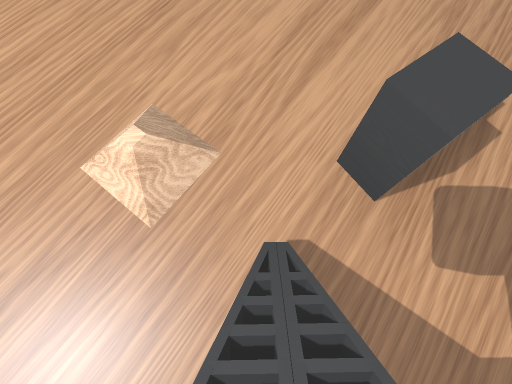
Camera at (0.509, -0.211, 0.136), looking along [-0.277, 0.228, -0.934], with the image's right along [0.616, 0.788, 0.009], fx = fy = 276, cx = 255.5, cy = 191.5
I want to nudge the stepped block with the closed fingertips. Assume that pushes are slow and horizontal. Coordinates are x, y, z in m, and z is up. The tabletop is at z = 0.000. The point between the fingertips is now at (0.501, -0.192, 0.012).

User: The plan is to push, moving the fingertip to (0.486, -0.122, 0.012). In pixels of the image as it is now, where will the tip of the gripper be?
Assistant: (362, 146)

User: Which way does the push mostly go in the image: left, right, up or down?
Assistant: up

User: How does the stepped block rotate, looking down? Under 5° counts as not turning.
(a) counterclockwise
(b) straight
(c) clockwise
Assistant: c

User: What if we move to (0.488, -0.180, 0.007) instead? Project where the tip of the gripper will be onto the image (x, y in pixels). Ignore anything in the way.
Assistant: (276, 219)

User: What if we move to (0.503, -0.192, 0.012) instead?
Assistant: (278, 258)

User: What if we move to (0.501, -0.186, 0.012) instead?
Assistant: (286, 245)

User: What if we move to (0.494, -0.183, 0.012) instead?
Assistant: (280, 230)

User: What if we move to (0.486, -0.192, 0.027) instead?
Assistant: (255, 220)

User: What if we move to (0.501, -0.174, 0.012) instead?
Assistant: (305, 229)
